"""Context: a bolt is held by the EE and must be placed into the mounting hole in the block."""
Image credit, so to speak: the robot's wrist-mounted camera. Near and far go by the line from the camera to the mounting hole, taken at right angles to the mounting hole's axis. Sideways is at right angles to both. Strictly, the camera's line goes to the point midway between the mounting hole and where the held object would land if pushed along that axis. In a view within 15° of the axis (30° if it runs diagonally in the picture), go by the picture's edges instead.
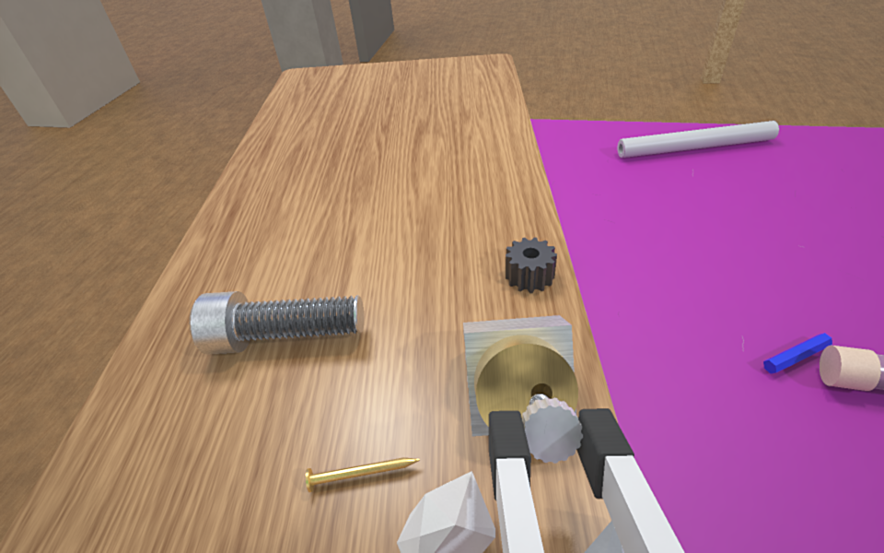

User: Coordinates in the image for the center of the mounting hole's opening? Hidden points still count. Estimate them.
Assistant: [541, 393]

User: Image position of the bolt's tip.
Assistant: [539, 404]

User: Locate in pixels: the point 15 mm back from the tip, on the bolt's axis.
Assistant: [546, 419]

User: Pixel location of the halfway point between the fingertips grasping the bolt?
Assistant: [548, 431]

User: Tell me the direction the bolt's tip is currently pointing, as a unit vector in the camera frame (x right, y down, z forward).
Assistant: [0.03, -0.10, 0.99]

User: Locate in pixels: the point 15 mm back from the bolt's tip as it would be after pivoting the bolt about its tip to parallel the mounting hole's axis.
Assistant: [546, 419]

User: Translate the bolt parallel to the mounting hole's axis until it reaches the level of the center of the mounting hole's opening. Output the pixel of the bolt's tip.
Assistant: [534, 394]
